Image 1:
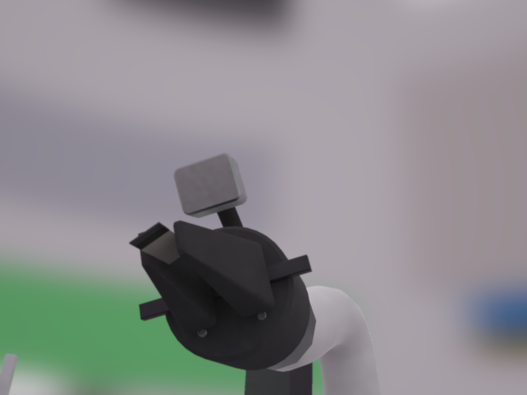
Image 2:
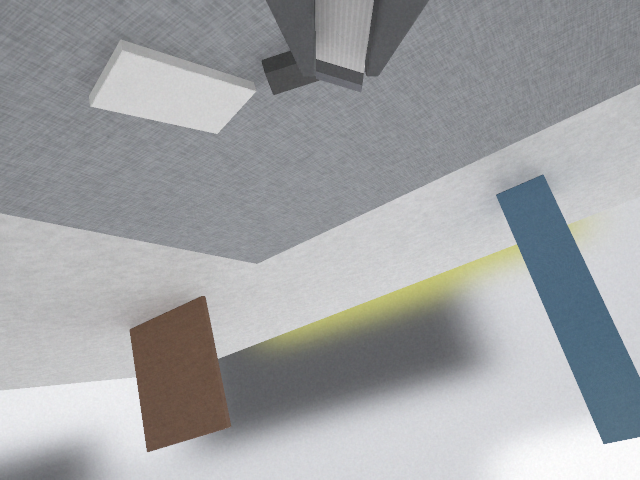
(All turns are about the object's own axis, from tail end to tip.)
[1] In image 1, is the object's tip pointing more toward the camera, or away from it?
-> Toward
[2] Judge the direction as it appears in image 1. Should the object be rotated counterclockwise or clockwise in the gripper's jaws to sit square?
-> Clockwise
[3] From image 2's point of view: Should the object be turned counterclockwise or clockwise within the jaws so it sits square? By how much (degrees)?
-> Counterclockwise, 18.9°
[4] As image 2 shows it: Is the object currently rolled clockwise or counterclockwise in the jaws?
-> Clockwise
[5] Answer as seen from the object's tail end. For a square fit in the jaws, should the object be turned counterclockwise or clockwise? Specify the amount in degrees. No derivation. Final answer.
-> Counterclockwise, 18.9°
